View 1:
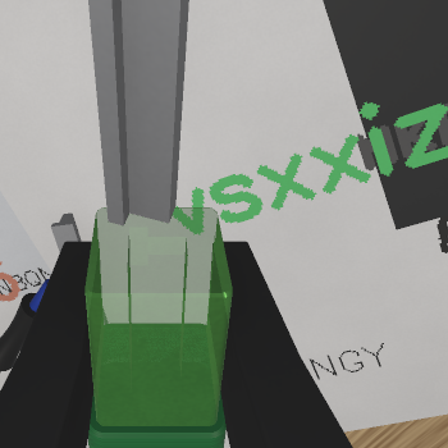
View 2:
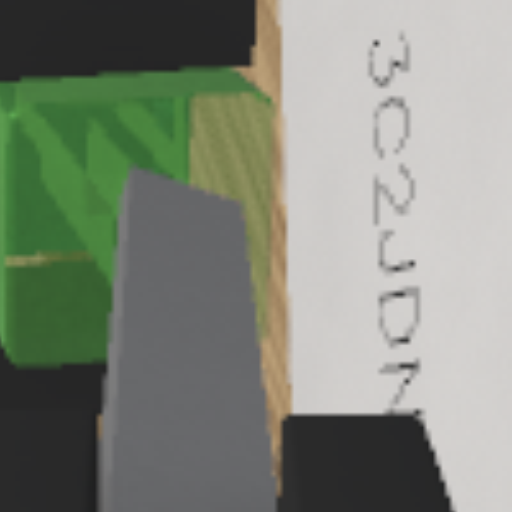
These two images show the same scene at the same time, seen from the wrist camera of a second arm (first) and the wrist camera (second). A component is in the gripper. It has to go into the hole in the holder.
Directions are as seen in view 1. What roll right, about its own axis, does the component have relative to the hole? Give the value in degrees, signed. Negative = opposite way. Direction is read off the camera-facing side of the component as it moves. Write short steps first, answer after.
Across its leading end, its midline runs from (118, 200) to (172, 214)
Matched to the hole, that would run from (116, 207) to (173, 207)
So it's rolled about 18° left
=> -18
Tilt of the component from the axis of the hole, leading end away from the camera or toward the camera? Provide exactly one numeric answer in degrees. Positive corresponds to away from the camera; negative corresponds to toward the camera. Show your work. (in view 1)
If it were straight, the component would be seen about 54° from end-on
It's seen about 39° from end-on
Its rear end leans 54 - 39 = 15° toward the camera, so its leading end points away from the camera
=> 15
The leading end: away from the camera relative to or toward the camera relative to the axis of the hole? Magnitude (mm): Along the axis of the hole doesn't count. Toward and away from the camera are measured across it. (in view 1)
Away, 0.1 mm
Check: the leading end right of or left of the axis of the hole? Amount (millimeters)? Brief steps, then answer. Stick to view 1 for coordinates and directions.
Leading end at (145, 207), hole at (157, 245)
Gap along the axis ≈ 6.2 mm
Pushed straight in, it lands at (145, 245)
Its miss has a component of 12.5 px left
Scale that way ≈ 7.56 px/mm
Offset = 12.5 / 7.56 = 1.7 mm
=> Left, 1.7 mm
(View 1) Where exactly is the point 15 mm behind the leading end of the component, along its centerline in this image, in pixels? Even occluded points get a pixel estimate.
(144, 115)
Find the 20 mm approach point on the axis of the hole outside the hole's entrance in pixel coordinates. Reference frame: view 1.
(159, 107)
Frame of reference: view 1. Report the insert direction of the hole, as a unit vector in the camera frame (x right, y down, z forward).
[0.00, 0.85, 0.52]
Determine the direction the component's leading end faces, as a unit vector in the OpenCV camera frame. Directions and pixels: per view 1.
[0.00, 0.70, 0.71]
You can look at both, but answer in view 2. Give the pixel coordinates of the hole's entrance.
(142, 231)
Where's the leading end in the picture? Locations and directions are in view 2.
(167, 237)
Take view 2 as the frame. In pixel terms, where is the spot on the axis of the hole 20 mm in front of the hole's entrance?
(227, 342)
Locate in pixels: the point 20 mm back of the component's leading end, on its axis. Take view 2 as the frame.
(167, 358)
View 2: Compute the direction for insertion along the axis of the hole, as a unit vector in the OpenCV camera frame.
[-0.25, -0.22, 0.94]
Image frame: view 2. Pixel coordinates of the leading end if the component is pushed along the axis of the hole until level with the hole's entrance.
(144, 207)
